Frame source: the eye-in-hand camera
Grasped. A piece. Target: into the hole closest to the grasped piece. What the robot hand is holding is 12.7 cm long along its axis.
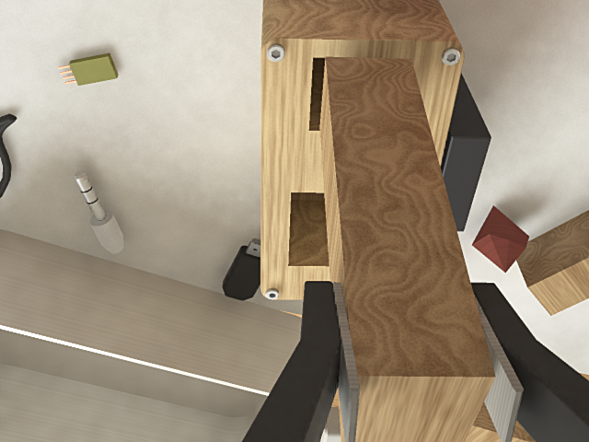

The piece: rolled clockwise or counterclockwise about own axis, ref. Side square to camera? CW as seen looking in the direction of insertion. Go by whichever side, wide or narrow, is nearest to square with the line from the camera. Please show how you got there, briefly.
Across its tip, its midline runs from (322, 93) to (404, 95)
Square to the camera, that would run from (323, 101) to (405, 86)
So it's rolled about 14° clockwise
Final answer: clockwise
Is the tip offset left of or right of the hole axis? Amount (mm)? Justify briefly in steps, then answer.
Tip at (363, 94), hole at (351, 96)
Gap along the axis ≈ 8.6 mm
Pushed straight in, it lands at (361, 82)
Its miss has a component of 12.2 px right
Scale that way ≈ 2.67 px/mm
Offset = 12.2 / 2.67 = 4.6 mm
Final answer: 4.6 mm right
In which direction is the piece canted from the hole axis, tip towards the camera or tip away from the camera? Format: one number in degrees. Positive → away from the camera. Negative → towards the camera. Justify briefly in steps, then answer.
Tip at (363, 94)
50 mm back along its center line: (378, 186)
If it were straight, that would be at (380, 175)
The difference has a component of 10.9 px away from the camera
At about 2.57 px/mm, that's 10.9 / 2.57 = 4.2 mm
Its rear end leans asin(4.2 / 50) = 5° that way, so its tip points towards the camera
Final answer: -5
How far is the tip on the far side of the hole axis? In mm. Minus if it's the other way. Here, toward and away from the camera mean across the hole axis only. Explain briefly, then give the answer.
Tip at (363, 94), hole at (351, 96)
Gap along the axis ≈ 8.6 mm
Pushed straight in, it lands at (361, 82)
Its miss has a component of 10.9 px towards the camera
Scale that way ≈ 2.34 px/mm
Offset = 10.9 / 2.34 = 4.7 mm
Final answer: -4.7
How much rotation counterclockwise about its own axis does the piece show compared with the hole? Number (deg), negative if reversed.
0
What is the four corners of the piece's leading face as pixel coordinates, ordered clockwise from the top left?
(325, 56), (411, 58), (398, 128), (319, 126)
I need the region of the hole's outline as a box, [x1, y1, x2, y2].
[308, 57, 397, 131]
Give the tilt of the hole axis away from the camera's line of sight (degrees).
30
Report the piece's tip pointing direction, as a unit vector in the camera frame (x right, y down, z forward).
[-0.01, -0.71, 0.70]
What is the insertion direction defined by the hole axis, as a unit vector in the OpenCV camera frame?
[-0.02, -0.64, 0.76]
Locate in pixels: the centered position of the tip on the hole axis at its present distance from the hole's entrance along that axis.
(353, 107)
